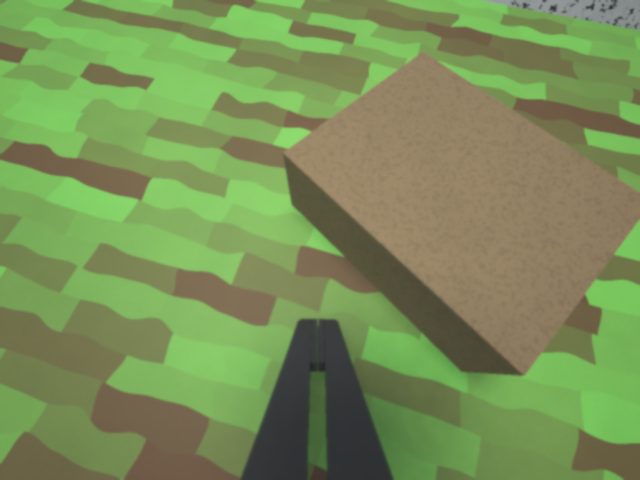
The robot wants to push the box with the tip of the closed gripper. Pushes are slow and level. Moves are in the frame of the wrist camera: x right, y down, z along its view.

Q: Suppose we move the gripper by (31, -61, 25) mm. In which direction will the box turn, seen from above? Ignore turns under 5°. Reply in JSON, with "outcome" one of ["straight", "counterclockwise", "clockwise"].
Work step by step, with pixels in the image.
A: The push goes from (317, 322) to (388, 170).
In the image, it goes mostly up.
The center of mass is at (441, 203). Projected to the push's height, it's at (435, 210).
The push's line passes left of the center of mass.
Pushing up, left of the center of mass, turns it clockwise.
Answer: {"outcome": "clockwise"}
